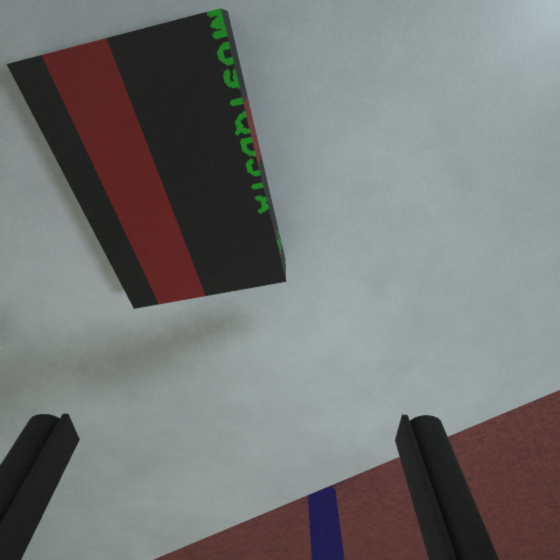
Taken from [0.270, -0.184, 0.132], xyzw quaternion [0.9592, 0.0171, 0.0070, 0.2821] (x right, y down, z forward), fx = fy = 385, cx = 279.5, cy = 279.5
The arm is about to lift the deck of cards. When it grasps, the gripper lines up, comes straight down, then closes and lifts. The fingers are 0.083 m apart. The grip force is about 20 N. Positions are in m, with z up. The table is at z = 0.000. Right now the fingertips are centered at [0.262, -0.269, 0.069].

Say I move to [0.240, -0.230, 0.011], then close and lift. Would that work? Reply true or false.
true

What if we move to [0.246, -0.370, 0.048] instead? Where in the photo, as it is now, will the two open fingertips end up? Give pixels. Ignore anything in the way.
[116, 530] and [304, 530]

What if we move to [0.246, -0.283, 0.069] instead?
[28, 456] and [329, 457]
